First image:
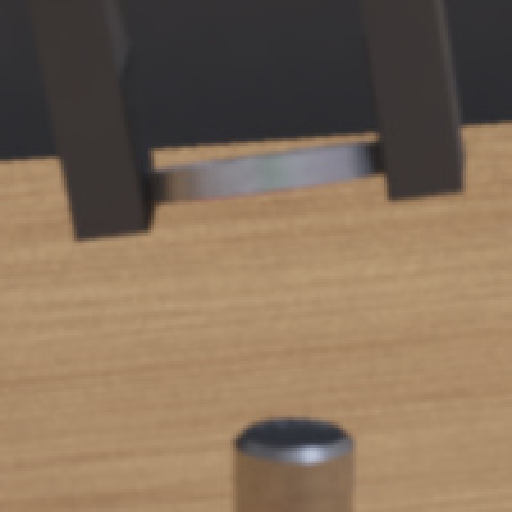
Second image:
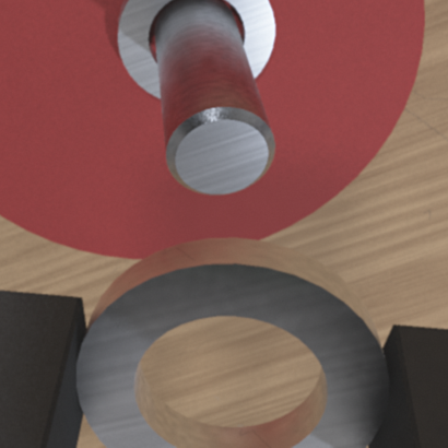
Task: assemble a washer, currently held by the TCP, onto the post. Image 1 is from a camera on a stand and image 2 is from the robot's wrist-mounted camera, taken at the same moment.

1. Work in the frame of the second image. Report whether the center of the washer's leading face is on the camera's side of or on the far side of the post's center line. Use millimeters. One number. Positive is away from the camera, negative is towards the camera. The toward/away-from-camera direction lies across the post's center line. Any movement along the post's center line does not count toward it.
0.8

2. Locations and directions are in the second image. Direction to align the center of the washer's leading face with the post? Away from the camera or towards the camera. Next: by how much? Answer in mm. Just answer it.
towards, 0.8 mm

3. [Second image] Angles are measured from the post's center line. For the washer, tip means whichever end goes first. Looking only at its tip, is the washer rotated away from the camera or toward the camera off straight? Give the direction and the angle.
Away from the camera, 14°

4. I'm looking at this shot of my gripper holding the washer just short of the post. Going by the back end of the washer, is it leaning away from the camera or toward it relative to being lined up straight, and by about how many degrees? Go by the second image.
Toward the camera, 14°

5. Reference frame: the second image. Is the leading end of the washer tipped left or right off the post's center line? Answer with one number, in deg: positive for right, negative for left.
6

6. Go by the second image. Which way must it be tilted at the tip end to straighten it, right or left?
left
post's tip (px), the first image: (294, 433)
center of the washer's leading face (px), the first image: (270, 189)
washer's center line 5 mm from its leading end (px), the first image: (266, 160)
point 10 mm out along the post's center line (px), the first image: (294, 377)
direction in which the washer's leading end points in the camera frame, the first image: [0.13, 0.99, 0.09]
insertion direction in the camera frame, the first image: [-0.02, 0.95, 0.31]
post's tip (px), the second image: (221, 158)
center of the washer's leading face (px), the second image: (230, 361)
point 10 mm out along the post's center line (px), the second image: (228, 192)
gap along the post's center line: 43.5 mm
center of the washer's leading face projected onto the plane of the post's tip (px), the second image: (199, 165)
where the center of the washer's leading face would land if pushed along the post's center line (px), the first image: (268, 435)
